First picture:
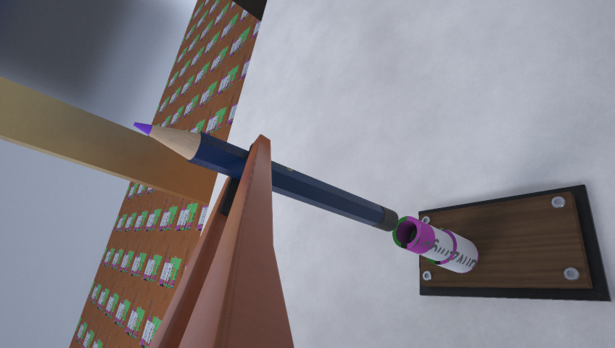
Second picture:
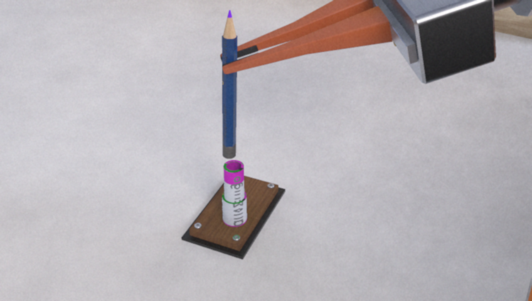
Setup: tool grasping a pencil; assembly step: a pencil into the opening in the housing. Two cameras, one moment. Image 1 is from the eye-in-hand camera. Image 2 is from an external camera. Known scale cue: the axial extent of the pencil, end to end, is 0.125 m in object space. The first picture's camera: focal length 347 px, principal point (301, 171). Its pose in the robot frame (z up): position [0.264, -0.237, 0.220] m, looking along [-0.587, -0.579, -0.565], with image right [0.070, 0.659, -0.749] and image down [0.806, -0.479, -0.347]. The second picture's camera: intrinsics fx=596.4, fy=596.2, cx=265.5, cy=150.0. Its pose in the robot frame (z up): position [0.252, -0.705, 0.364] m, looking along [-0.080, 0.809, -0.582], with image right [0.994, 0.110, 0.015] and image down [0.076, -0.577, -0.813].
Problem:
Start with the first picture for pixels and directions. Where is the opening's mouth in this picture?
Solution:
(406, 231)
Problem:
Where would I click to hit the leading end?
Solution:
(390, 221)
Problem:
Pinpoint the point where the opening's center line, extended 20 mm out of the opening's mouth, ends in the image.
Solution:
(382, 221)
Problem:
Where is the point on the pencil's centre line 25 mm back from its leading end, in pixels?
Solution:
(357, 208)
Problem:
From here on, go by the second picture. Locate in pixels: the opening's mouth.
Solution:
(233, 165)
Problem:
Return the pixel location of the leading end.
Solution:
(229, 155)
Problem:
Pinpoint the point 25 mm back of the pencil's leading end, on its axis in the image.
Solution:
(229, 130)
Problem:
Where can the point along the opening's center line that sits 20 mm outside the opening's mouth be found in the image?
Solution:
(233, 146)
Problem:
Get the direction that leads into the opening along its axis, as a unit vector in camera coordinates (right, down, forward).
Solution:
[-0.01, 0.81, 0.58]
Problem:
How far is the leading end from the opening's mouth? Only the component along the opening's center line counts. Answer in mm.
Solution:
10.8 mm
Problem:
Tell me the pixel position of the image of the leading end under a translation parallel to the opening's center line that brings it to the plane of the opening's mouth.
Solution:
(229, 166)
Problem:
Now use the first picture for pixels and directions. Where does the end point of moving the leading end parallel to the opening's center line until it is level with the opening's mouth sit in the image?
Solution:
(403, 226)
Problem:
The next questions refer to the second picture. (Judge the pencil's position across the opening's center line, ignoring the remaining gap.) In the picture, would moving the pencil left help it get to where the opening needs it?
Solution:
No
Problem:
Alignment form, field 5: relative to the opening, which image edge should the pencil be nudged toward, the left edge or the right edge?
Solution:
Right edge
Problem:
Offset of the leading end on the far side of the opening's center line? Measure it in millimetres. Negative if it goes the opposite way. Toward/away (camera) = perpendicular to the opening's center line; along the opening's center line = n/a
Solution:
-0.4
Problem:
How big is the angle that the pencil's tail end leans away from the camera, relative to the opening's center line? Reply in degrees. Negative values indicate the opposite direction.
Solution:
-1
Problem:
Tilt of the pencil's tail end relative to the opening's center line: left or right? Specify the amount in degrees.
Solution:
Right, 1 deg
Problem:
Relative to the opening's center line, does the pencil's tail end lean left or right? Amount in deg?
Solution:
Right, 1 deg
